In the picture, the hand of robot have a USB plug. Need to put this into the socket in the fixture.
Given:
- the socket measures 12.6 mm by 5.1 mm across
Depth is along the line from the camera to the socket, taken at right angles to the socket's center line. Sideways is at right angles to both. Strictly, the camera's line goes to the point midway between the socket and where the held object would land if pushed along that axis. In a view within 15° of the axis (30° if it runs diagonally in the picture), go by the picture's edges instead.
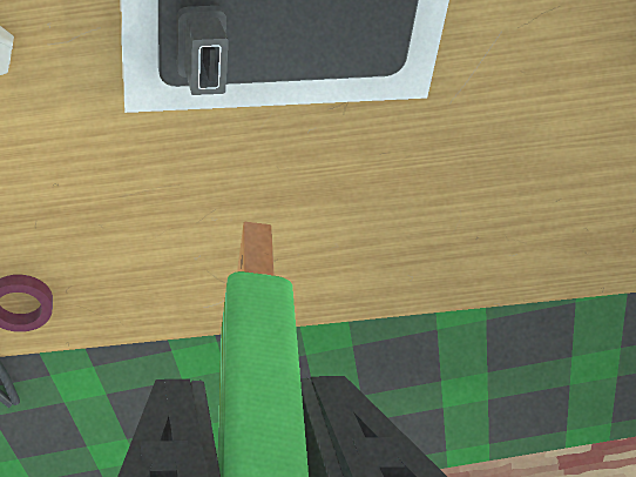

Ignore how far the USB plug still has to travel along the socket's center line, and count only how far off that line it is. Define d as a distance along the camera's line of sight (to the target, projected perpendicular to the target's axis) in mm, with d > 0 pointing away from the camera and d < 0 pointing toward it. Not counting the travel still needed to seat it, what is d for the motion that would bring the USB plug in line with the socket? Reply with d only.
5.2
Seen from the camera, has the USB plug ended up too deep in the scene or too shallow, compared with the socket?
Too shallow
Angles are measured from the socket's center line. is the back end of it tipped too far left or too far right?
left
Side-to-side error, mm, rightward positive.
-2.8 mm
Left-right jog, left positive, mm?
-2.8 mm
